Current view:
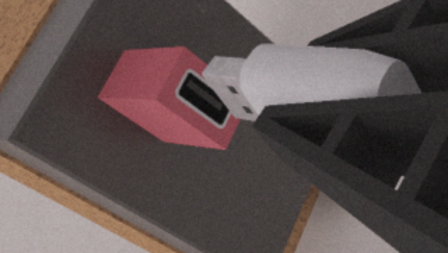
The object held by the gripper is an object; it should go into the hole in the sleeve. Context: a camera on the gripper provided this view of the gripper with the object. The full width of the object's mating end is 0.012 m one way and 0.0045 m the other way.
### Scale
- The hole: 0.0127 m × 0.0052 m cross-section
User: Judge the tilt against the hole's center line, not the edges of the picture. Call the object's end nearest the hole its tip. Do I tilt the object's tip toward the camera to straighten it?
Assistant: No.
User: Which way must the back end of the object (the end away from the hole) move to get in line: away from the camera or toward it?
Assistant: Toward it
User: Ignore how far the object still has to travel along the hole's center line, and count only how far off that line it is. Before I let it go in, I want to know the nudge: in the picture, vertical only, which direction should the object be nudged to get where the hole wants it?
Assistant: Down
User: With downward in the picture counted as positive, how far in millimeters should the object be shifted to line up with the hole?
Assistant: +2 mm
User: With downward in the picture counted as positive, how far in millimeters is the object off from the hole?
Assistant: -2 mm
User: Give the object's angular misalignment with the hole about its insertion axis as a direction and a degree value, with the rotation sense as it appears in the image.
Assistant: clockwise 11 deg
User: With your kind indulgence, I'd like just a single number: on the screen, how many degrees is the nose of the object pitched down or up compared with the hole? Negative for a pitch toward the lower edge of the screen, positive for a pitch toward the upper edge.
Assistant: +4°
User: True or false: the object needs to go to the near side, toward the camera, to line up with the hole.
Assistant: False
